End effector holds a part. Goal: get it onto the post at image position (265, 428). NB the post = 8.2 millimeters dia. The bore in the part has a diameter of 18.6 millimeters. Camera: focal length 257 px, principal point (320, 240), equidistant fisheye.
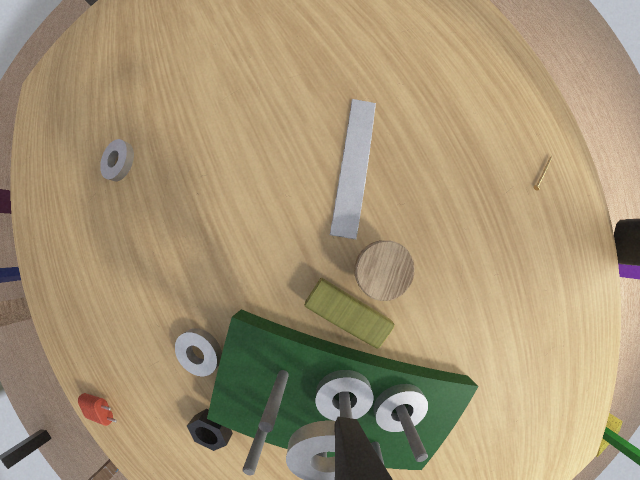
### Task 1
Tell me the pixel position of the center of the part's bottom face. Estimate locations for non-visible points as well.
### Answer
(328, 447)

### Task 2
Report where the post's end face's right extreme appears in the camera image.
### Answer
(271, 429)

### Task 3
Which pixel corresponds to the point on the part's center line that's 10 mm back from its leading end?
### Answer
(328, 459)

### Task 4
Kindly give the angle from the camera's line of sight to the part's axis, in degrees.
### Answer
46.5°

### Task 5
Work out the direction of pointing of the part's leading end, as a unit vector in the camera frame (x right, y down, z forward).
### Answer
[0.01, 0.00, 1.00]

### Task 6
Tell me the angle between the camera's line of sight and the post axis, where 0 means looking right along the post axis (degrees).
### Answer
44.1°

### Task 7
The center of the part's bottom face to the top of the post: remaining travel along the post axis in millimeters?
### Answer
2.9 mm

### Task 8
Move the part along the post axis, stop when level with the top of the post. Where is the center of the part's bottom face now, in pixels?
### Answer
(328, 443)

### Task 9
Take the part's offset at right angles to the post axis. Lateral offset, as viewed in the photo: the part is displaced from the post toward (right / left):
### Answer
Right

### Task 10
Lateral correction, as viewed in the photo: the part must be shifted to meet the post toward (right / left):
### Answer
Left

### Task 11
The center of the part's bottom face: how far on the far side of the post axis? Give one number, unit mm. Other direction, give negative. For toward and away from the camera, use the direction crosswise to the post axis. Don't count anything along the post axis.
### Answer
5.0

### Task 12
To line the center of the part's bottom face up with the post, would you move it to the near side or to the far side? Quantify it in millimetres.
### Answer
near side, 5.0 mm
